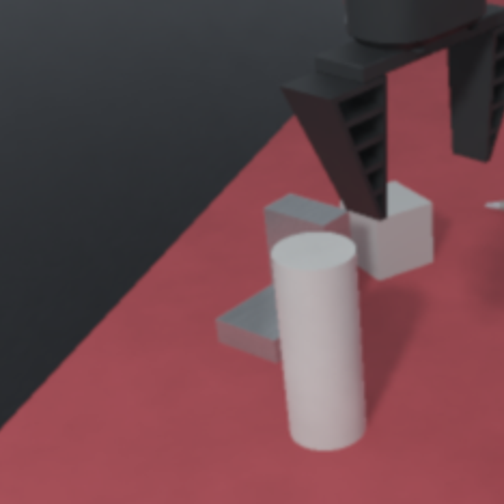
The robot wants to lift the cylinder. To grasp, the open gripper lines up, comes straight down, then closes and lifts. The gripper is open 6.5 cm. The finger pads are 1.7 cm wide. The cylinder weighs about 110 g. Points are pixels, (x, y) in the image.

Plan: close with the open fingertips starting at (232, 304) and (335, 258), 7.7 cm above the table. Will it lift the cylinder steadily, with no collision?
No.
